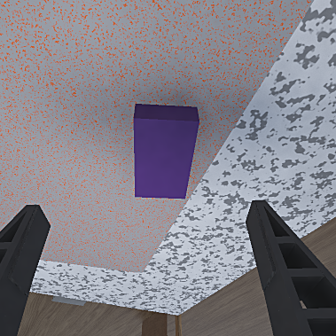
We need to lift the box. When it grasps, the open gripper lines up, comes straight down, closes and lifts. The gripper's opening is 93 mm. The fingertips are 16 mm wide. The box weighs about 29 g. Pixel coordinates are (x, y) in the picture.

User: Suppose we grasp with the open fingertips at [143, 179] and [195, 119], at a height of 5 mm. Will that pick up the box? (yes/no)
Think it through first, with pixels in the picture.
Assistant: Way in: a finger hits the box at [189, 125].
Answer: no
